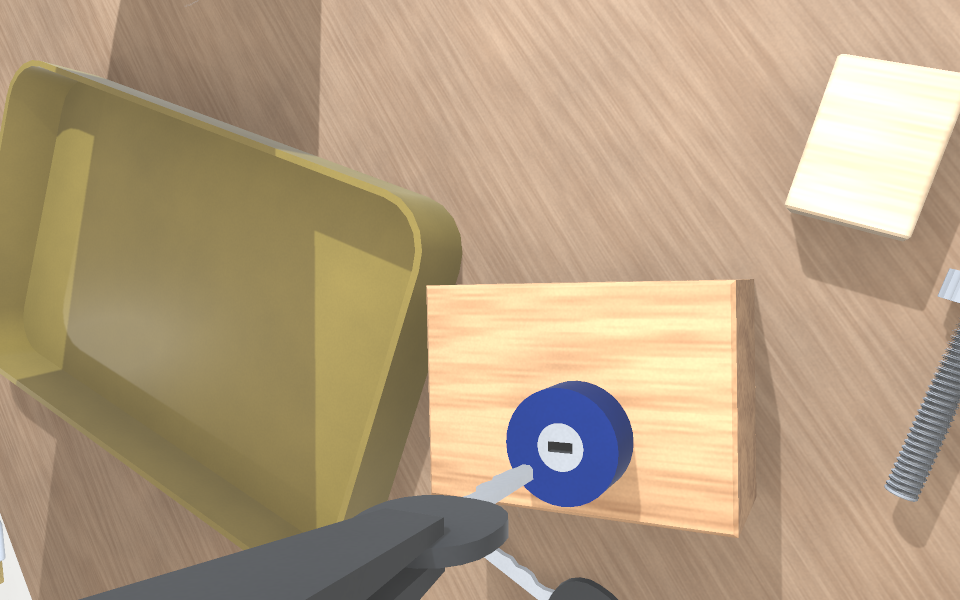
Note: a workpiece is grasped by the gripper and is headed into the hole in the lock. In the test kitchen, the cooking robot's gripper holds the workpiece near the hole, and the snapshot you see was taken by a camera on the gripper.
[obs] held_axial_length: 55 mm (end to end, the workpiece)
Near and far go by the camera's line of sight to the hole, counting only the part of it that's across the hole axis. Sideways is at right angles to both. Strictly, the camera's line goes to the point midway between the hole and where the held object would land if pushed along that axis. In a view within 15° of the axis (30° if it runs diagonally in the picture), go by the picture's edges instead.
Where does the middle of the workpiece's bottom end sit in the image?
(526, 469)
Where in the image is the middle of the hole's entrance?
(560, 447)
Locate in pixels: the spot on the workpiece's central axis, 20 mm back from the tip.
(486, 493)
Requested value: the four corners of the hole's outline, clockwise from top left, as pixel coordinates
(547, 441), (572, 443), (572, 454), (548, 451)
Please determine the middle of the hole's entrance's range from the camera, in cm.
18.1 cm
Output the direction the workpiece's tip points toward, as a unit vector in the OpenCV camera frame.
[0.47, -0.04, 0.88]
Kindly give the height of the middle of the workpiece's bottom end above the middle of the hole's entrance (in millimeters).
16 mm
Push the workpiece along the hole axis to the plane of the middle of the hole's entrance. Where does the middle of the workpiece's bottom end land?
(551, 454)
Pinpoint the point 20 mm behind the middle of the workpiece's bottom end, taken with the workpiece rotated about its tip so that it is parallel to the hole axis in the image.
(486, 493)
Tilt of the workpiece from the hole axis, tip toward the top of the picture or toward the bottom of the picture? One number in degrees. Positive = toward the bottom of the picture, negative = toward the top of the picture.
0
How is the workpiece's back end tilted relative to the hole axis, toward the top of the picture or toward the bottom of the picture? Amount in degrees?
0°
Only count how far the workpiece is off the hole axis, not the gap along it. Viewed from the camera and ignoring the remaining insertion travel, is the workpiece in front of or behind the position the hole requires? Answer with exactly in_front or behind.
behind
